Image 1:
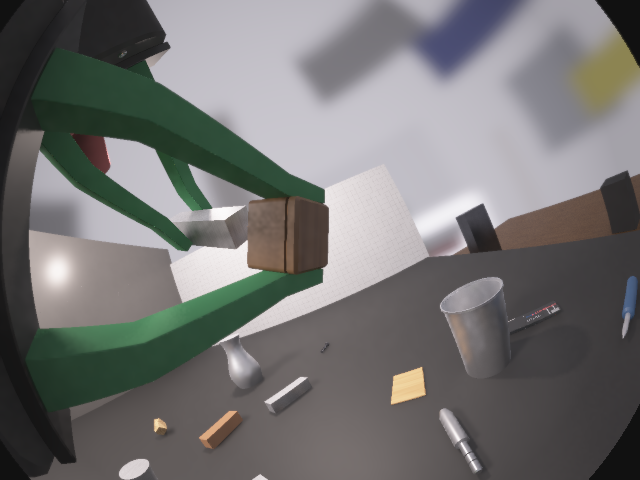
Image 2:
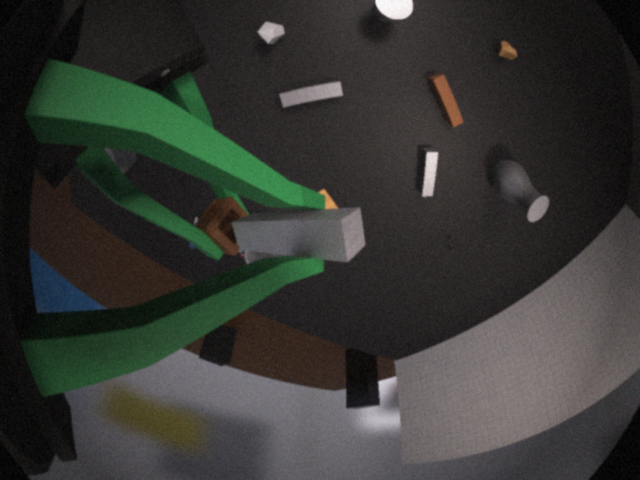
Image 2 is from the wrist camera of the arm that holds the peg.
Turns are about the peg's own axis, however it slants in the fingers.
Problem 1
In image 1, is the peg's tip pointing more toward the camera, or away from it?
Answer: toward
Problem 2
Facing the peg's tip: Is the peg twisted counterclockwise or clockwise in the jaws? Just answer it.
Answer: clockwise
